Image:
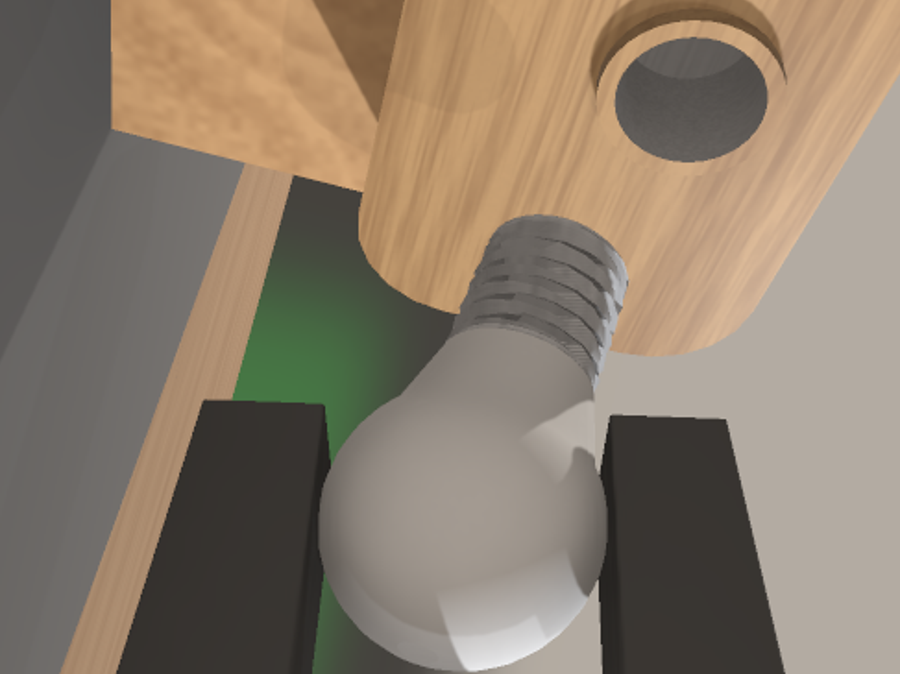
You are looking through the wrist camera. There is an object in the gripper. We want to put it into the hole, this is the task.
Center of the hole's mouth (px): (690, 102)
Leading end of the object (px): (558, 264)
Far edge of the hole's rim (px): (685, 162)
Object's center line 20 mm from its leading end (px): (495, 436)
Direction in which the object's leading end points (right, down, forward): [0.27, -0.80, 0.54]
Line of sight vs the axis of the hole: 37°
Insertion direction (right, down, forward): [0.06, -0.79, 0.61]
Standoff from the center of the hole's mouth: 18.0 mm
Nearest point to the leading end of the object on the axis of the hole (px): (692, 229)
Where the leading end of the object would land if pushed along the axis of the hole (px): (568, 139)
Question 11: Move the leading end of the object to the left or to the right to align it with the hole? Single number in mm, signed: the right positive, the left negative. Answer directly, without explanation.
12.1
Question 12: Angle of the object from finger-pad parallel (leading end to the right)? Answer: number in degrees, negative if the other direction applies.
16
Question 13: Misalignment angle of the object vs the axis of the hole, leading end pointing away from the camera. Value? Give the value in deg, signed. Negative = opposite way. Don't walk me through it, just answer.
-3
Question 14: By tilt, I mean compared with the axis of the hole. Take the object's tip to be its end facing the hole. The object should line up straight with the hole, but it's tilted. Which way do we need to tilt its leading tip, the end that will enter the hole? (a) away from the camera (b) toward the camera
a
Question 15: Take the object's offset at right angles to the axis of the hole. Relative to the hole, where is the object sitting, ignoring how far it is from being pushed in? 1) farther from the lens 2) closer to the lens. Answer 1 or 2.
1
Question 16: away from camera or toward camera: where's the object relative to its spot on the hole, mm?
away from camera, 4.8 mm
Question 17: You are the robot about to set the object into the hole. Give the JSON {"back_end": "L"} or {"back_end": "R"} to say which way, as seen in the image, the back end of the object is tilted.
{"back_end": "L"}
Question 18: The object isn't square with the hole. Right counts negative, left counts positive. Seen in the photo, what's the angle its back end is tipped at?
12°
